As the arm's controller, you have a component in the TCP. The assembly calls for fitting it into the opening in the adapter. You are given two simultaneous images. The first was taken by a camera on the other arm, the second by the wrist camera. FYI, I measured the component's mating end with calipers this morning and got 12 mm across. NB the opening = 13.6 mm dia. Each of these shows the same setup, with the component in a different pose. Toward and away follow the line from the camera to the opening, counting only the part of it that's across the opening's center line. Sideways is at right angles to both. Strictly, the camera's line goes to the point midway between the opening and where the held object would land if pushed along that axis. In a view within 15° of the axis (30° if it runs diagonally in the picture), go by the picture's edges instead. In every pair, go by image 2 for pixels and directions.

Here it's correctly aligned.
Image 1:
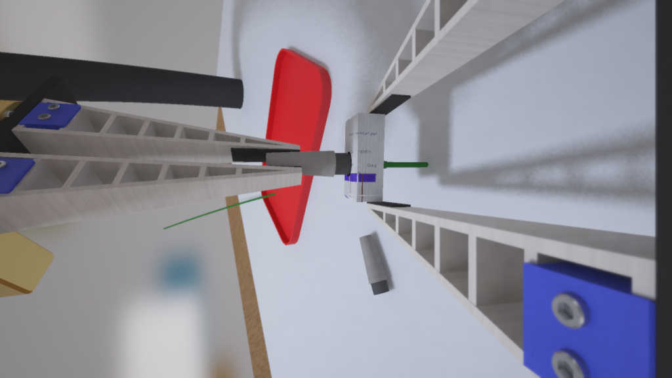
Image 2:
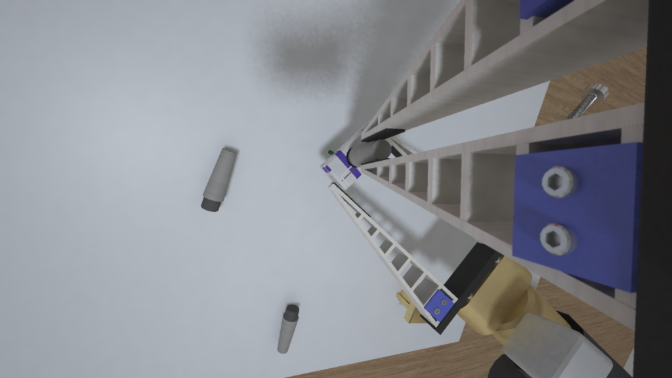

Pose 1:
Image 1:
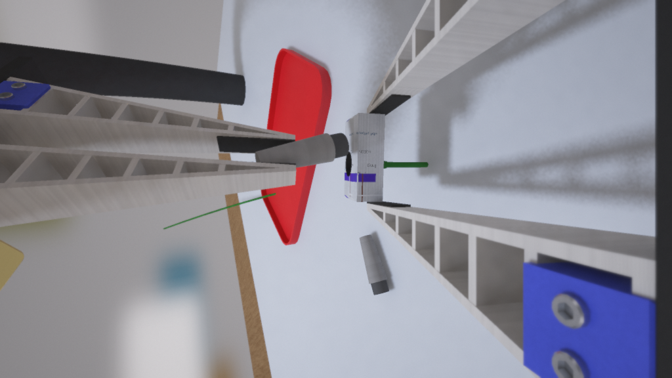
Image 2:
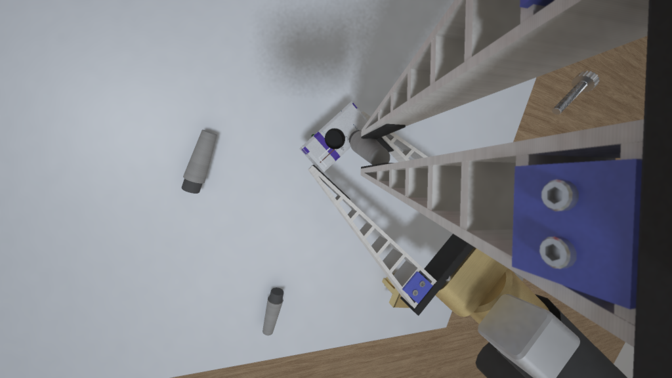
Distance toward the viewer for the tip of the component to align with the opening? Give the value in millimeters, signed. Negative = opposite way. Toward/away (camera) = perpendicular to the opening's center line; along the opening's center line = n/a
+12.1

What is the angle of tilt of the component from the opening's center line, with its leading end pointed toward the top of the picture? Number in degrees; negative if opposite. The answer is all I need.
+17

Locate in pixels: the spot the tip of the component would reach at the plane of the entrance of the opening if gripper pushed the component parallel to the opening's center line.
(355, 140)

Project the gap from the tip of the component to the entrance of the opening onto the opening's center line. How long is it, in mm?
5.4 mm

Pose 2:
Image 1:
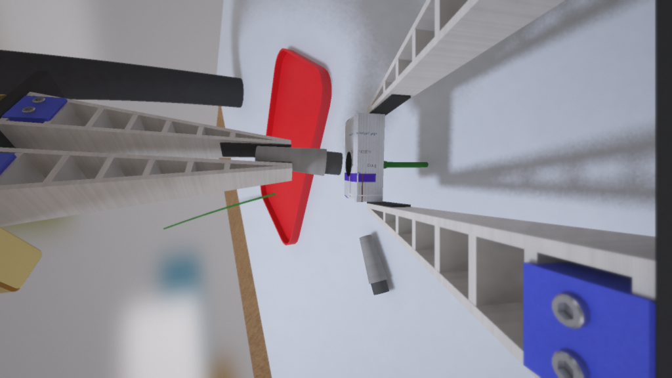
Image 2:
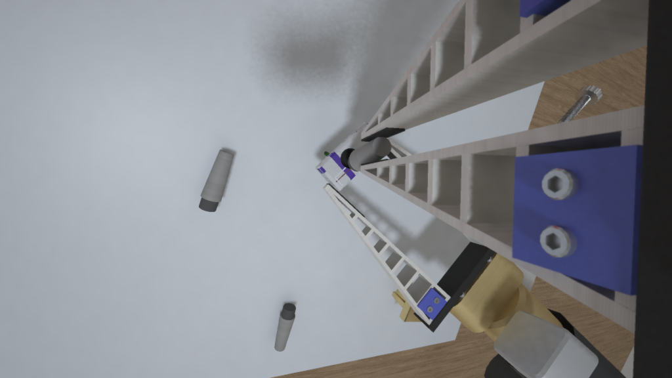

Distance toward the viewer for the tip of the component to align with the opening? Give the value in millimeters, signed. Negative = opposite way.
+1.7

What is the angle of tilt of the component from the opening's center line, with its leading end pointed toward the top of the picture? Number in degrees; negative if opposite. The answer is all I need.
-6

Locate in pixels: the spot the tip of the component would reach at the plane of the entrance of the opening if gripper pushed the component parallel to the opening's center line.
(354, 162)

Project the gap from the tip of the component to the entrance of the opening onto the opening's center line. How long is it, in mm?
5.2 mm
